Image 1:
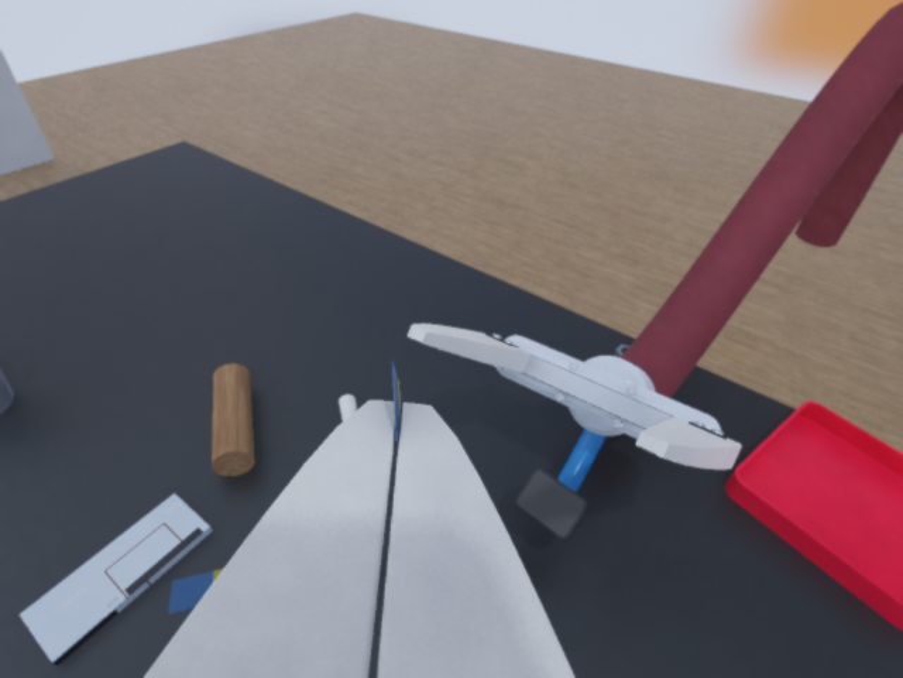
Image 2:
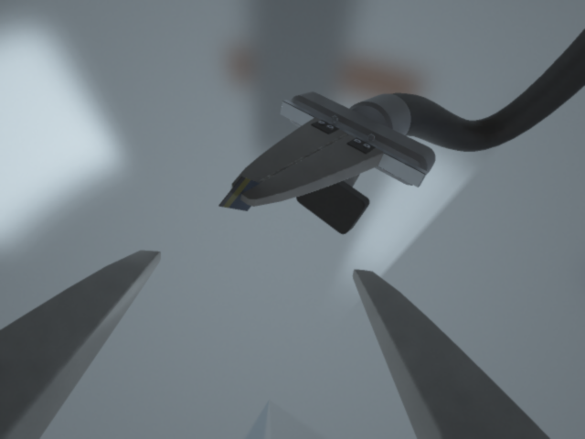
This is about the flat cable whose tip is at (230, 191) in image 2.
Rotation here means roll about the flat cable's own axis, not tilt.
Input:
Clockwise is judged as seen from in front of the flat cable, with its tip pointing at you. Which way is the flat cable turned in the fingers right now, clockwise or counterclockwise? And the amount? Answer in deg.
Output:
clockwise, 9°

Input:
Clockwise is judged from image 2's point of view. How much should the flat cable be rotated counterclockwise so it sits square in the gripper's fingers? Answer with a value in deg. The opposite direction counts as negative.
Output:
9

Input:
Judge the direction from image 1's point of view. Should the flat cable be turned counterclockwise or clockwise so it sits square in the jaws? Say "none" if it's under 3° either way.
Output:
clockwise

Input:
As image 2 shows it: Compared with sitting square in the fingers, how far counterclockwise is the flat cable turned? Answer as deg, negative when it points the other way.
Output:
-9
